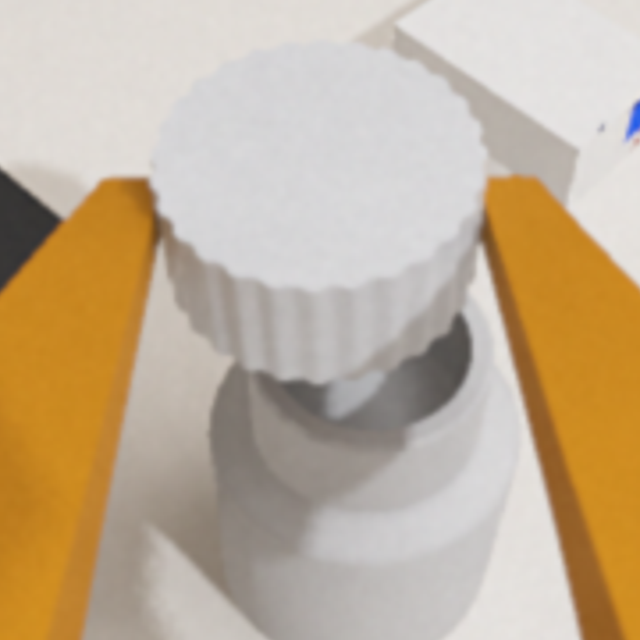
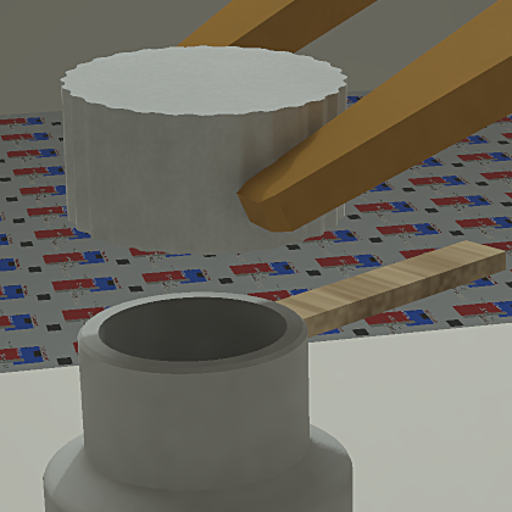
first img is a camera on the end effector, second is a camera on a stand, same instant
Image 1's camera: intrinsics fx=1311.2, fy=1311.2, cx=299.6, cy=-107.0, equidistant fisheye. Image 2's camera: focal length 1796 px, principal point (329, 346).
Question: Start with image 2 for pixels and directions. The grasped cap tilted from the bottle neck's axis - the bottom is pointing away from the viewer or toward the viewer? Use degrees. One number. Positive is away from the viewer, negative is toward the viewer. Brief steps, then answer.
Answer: If it were straight, the grasped cap would be seen about 74° from end-on
It's seen about 72° from end-on
Its tail end leans 74 - 72 = 2° toward the viewer, so its bottom points away from the viewer
Final answer: +2

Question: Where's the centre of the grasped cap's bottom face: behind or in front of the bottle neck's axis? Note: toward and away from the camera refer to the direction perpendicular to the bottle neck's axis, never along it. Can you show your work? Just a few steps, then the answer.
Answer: Image 2: bottom at (206, 208), bottle neck at (193, 327)
Image 1: bottom at (321, 253), bottle neck at (371, 344)
Let g be the gap along the axis, d the offset away from image 2's camera, and s the offset to the right in image 2
s ≈ 2.5 mm
In image 2 it looks 16.0 mm out along the axis: 0.94 g + 0.34 d = 16.0
In image 1 it looks -6.8 mm across the axis (right is positive): 0.93 d - 0.37 s = -6.8
Solving: g = 19.3 mm, d = -6.3 mm
Final answer: In front
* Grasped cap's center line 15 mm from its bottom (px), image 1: (318, 172)
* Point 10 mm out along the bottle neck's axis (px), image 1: (375, 301)
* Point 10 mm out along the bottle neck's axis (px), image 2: (190, 260)
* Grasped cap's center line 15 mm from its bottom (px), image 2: (204, 100)
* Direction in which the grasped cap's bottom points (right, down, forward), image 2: [-0.01, 0.92, 0.38]
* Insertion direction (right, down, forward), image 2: [0.01, 0.94, 0.35]
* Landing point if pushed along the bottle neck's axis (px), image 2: (211, 342)
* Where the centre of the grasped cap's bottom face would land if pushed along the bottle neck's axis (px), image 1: (320, 340)
